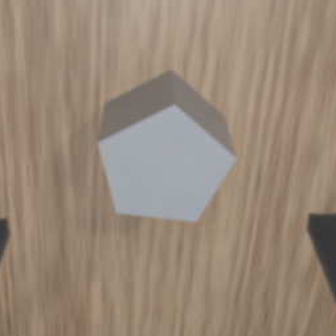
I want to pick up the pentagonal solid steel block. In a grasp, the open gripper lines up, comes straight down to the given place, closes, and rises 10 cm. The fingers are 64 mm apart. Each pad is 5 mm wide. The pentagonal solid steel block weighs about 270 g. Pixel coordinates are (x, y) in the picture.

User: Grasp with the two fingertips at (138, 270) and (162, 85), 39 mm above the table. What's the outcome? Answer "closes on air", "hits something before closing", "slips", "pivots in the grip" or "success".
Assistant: closes on air
